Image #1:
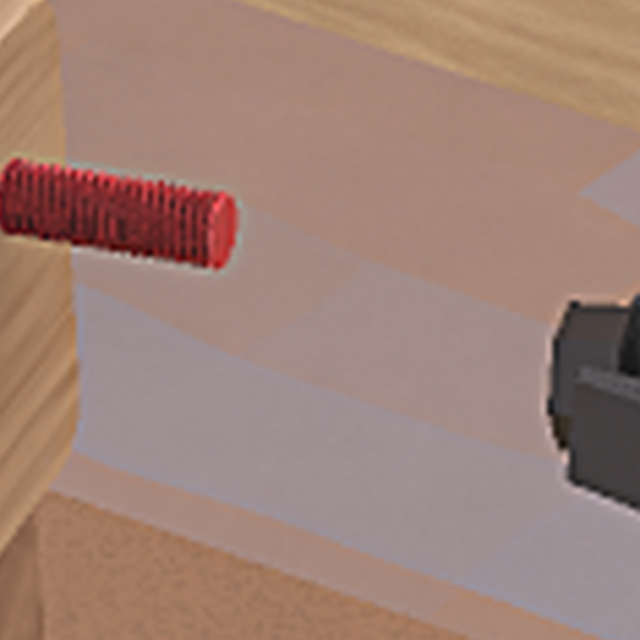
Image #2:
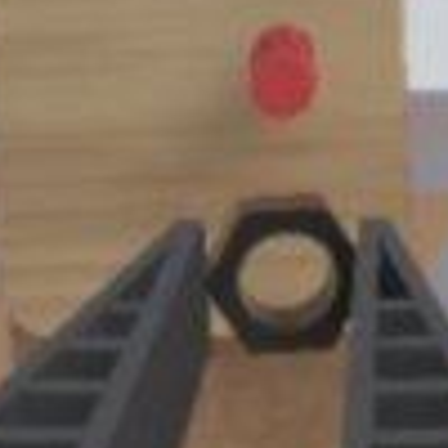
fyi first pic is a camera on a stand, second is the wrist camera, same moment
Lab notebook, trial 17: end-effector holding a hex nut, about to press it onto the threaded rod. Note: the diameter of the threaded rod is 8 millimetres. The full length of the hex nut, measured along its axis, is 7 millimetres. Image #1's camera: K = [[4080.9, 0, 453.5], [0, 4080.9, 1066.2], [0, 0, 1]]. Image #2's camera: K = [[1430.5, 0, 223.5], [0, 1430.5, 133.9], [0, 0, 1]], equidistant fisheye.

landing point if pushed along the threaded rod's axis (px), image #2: (283, 168)
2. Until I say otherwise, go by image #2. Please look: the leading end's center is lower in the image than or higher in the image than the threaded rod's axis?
lower
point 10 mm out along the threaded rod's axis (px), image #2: (281, 102)
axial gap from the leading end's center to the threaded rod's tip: 36 mm
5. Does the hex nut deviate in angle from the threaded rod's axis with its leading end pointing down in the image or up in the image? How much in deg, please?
down, 3 deg
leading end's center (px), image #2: (281, 263)
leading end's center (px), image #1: (561, 375)
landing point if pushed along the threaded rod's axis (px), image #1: (226, 317)
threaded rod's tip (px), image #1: (225, 232)
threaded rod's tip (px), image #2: (282, 85)
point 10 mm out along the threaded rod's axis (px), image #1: (318, 247)
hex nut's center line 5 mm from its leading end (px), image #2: (286, 277)
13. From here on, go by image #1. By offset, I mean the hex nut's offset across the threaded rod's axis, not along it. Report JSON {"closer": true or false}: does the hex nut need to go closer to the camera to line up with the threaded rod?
{"closer": true}
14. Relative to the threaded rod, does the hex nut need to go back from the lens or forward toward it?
Forward toward the lens, 5 mm.
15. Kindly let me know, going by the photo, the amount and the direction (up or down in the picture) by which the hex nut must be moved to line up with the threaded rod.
Up, 8 mm
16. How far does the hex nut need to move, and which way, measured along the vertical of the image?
8 mm toward the top
